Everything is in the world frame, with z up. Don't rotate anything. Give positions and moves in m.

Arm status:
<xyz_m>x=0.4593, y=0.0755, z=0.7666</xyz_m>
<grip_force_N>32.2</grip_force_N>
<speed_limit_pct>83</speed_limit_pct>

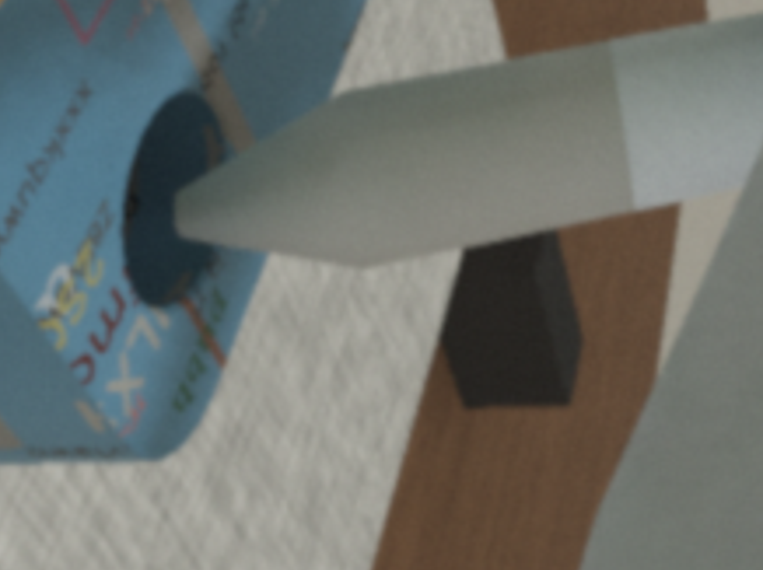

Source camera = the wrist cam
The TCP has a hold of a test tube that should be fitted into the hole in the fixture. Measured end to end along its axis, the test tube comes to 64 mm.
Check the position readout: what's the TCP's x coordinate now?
0.4593 m

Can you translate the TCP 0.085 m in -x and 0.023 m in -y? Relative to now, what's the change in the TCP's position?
x=-0.0850, y=-0.0230, z=0.0000

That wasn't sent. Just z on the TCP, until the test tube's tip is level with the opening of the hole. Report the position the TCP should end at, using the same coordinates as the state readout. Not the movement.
x=0.4593, y=0.0755, z=0.7660
